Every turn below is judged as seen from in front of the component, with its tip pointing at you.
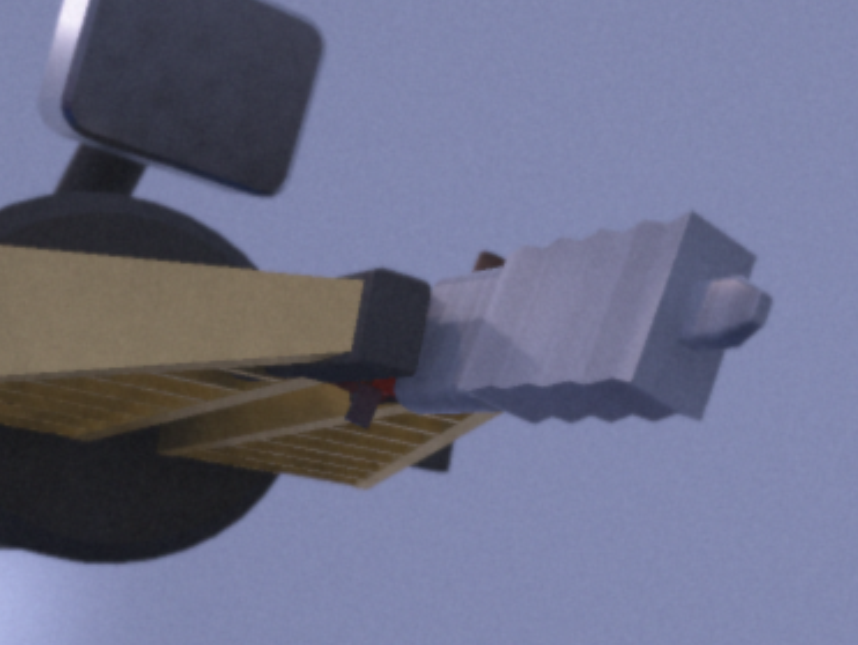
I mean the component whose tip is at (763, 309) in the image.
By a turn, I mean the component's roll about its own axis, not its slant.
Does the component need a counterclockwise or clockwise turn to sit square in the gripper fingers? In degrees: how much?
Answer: 12° counterclockwise
